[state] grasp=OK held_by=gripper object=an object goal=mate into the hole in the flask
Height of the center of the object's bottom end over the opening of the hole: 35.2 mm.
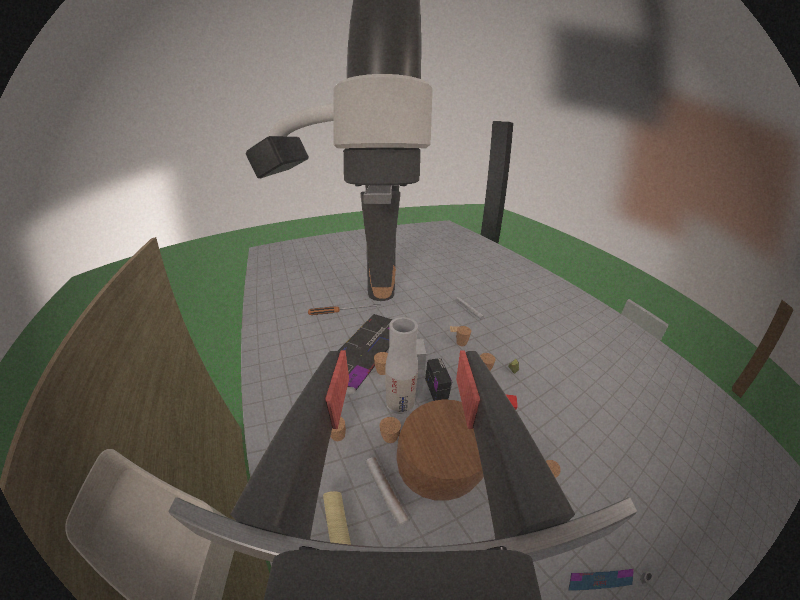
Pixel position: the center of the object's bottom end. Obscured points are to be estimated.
(382, 292)
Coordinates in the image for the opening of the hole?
(403, 325)
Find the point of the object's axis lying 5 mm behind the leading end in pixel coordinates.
(382, 288)
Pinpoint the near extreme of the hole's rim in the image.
(403, 332)
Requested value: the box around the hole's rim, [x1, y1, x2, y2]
[392, 318, 414, 332]
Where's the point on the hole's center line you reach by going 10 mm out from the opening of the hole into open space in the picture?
(404, 316)
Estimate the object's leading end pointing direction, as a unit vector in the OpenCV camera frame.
[-0.04, 0.76, 0.65]
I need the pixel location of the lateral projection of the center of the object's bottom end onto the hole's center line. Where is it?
(404, 293)
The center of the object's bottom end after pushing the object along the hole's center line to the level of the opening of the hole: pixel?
(382, 324)
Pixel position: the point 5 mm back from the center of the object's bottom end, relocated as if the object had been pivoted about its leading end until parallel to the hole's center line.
(382, 287)
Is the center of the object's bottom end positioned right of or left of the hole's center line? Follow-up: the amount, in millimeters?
left, 20 mm
